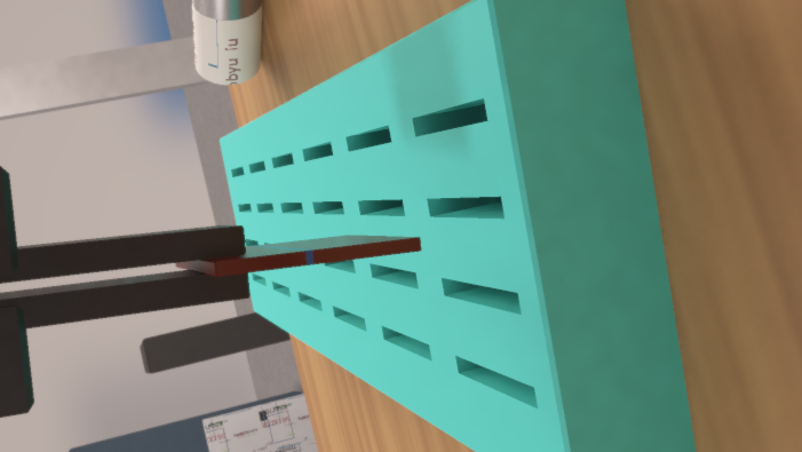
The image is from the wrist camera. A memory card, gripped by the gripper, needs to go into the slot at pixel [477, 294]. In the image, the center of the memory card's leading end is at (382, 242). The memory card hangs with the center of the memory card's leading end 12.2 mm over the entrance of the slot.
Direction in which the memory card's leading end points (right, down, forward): [0.94, -0.11, 0.32]

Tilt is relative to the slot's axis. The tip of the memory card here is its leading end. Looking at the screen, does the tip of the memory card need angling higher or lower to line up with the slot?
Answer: Higher
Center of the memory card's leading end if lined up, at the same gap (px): (407, 311)
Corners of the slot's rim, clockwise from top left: (441, 277), (517, 292), (521, 314), (444, 295)
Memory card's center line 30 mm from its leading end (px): (206, 263)

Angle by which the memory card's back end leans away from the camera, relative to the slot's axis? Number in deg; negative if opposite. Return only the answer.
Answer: -8

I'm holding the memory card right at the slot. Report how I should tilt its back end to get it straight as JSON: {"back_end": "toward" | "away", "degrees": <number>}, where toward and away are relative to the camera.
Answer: {"back_end": "away", "degrees": 8}

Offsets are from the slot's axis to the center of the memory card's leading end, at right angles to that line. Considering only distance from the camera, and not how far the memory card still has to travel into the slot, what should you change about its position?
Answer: Move it closer to the camera

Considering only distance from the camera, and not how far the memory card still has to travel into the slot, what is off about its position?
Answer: It is too far from the camera
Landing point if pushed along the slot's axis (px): (451, 226)
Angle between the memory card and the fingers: 0 degrees
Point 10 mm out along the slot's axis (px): (420, 308)
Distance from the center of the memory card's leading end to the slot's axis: 12.1 mm
